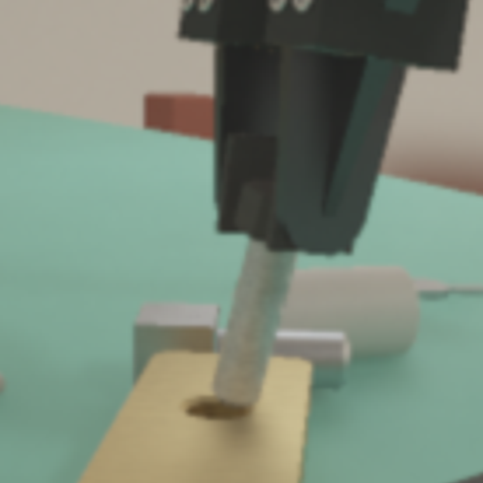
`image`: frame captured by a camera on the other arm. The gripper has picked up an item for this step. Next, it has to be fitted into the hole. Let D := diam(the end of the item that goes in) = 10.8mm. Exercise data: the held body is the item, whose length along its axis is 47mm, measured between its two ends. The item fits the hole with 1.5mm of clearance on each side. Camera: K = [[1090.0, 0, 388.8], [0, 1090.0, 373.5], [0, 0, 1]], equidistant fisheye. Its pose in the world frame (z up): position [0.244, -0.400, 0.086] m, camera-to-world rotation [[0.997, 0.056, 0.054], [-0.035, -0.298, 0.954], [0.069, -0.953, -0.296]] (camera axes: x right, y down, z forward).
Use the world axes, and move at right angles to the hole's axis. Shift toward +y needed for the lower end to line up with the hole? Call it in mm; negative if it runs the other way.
-2.2
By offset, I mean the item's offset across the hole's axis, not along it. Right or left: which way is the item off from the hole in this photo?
It's off to the right.
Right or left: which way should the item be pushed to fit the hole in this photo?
It should be pushed to the left.
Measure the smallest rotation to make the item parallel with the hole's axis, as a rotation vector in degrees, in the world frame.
[-3, -12, 0]
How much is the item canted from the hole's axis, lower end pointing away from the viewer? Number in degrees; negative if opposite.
4
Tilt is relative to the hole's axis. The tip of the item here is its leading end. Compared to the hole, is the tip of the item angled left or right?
Left.
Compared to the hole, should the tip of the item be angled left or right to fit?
Right.
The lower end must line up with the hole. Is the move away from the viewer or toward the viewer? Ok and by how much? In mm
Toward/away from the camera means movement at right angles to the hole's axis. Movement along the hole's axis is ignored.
Unclear from this view: somewhere between 4.0 mm toward and 6.0 mm away. A closer look or another angle would help.
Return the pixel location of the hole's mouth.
(216, 407)
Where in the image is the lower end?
(233, 400)
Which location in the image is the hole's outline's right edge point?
(248, 407)
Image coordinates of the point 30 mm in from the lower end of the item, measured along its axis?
(267, 271)
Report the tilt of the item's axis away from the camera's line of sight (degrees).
68°
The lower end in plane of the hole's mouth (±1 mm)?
Yes
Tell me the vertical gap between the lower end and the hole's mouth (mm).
1.0 mm
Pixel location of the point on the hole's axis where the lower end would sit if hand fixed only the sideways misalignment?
(217, 402)
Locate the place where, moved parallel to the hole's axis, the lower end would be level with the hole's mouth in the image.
(233, 404)
